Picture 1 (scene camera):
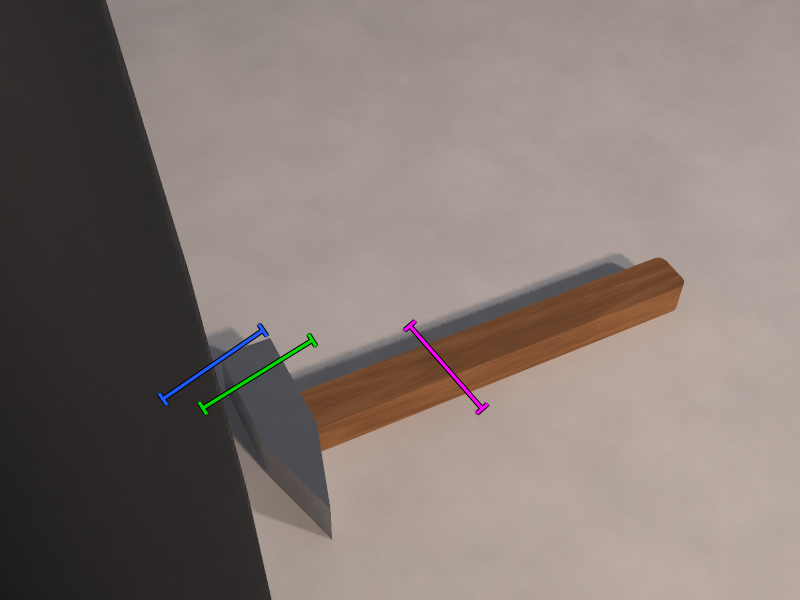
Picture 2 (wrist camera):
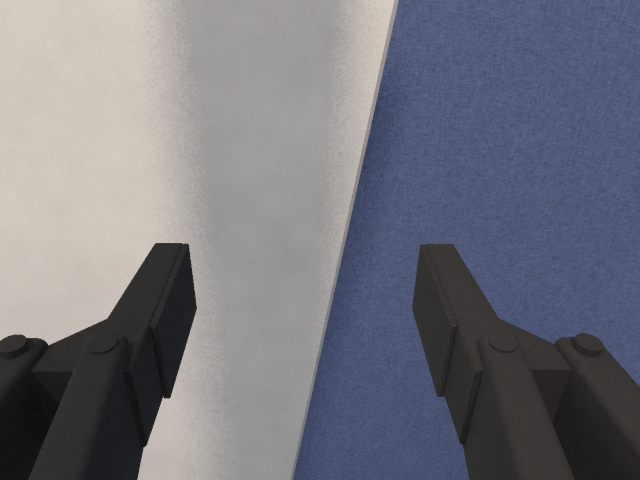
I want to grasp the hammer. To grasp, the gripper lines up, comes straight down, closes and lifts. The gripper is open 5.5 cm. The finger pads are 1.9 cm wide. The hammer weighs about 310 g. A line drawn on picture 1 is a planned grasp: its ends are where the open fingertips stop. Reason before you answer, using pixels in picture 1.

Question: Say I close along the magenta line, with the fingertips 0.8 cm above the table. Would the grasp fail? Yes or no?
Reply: Open fingertips: (409, 325) and (482, 408)
Way in: clear.
The fingers overlap it by 0.9 cm from their tips.
Width at the pads: 2.1 cm
Once gripped, the pads press on it head-on.
Weight: about 310 g
Center of mass: (307, 413), 6.6 cm horizontally from the middle of where it's gripped
The pads can hold that.
Answer: No
